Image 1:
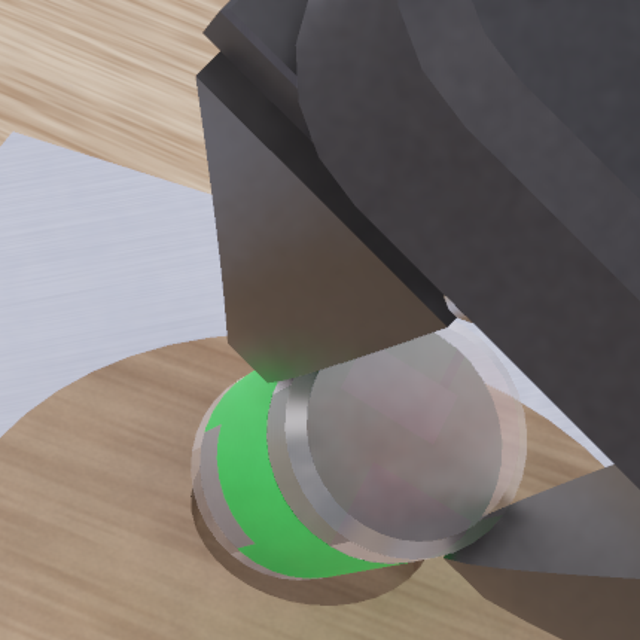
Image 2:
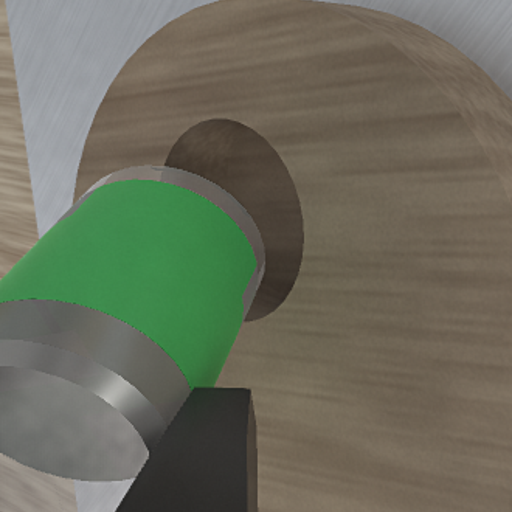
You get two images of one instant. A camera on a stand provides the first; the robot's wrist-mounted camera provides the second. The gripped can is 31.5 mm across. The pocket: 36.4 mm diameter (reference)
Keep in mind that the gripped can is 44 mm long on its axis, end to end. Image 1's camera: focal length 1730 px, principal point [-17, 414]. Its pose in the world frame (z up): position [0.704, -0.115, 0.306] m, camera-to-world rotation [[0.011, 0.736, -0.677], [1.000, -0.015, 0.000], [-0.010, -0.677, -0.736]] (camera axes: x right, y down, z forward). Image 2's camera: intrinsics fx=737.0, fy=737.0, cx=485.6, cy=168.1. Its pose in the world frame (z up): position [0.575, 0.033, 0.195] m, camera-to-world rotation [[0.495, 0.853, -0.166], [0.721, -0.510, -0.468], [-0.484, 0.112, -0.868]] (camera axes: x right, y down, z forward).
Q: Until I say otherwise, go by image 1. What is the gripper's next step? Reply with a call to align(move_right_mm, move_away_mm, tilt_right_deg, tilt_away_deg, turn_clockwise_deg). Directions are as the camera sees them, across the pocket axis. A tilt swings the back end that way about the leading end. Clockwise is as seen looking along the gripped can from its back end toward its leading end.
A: align(4.1, 1.2, -18, 30, 0)

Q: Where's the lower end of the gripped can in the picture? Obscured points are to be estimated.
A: [290, 473]

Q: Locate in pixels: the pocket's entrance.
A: [312, 507]

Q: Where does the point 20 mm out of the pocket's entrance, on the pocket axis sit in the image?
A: [330, 417]

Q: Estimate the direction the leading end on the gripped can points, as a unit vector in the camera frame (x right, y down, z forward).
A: [-0.17, 0.16, 0.97]

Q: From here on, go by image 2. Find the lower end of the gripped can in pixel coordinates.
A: [175, 241]

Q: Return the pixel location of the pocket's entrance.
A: [226, 221]

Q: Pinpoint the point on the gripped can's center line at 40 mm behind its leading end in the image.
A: [51, 424]

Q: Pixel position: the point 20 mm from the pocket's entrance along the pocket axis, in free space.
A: [122, 244]

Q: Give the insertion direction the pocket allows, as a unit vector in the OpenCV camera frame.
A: [0.48, -0.11, 0.87]

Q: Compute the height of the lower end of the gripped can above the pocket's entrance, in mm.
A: 8.0 mm

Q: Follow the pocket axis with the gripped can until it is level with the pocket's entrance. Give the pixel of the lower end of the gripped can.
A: [213, 232]

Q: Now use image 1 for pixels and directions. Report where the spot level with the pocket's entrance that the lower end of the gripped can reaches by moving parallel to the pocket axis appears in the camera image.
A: [284, 508]
